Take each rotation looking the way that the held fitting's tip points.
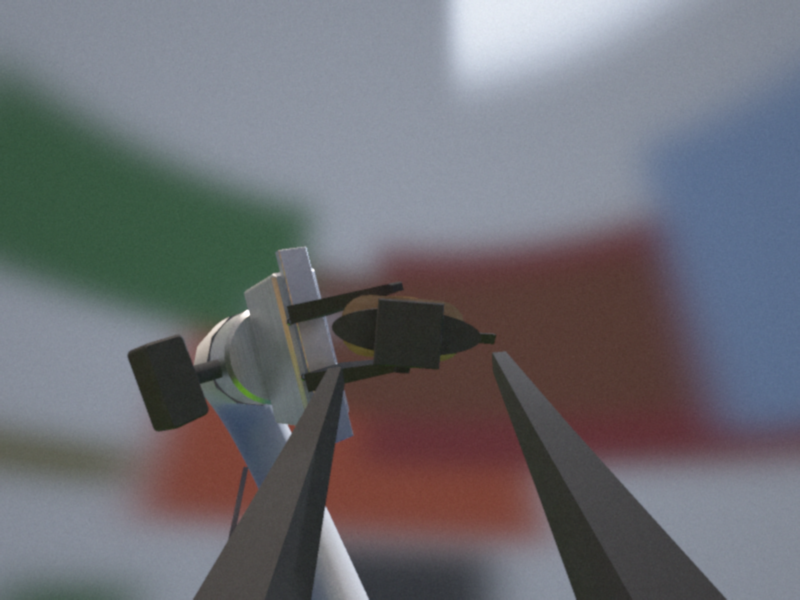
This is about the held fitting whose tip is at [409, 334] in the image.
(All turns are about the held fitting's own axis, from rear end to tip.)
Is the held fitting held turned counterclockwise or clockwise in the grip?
Counterclockwise

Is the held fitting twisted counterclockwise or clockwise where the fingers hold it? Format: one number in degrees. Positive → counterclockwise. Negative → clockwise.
19
